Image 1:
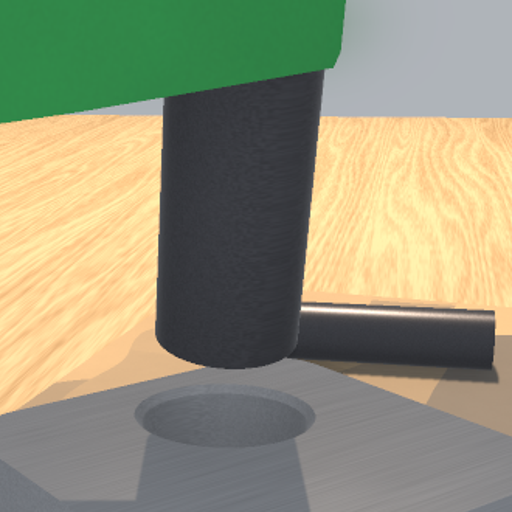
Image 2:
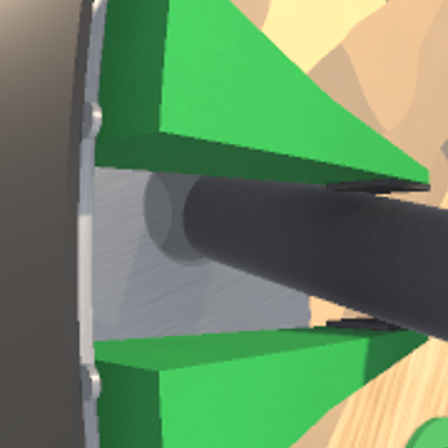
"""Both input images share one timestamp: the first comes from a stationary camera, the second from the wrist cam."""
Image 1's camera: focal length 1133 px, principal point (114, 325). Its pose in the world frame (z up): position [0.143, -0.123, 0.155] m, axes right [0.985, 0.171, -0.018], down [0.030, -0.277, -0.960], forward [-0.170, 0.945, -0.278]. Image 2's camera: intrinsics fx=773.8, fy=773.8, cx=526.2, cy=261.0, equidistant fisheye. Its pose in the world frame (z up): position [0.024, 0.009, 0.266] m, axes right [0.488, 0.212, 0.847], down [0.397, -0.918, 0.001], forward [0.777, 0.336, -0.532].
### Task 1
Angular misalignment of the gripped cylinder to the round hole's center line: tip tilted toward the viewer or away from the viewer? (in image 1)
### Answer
Away
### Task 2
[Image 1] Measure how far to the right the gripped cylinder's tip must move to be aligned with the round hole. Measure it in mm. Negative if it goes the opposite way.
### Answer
-0.2
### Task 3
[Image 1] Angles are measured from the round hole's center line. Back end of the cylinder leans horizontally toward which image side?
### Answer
Right
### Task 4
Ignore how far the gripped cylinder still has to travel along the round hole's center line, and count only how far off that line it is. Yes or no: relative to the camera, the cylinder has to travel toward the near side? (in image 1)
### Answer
No
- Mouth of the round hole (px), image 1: (224, 413)
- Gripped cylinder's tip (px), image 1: (225, 334)
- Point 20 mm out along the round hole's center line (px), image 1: (225, 306)
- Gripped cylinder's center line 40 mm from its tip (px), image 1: (241, 111)
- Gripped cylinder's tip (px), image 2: (222, 213)
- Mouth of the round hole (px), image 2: (193, 207)
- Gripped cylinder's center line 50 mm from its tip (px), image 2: (351, 248)
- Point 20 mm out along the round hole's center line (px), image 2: (234, 203)
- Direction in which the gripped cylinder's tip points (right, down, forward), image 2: [-0.82, -0.19, 0.53]
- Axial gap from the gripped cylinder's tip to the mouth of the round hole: 15.7 mm
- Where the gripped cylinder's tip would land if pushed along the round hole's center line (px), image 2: (190, 216)
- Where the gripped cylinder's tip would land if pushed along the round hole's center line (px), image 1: (225, 418)
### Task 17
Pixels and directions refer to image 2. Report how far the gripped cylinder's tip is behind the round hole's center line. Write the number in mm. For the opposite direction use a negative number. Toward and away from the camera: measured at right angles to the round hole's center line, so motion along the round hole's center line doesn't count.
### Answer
-1.0
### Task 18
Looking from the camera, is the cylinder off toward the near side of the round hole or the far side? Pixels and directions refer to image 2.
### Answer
Near side
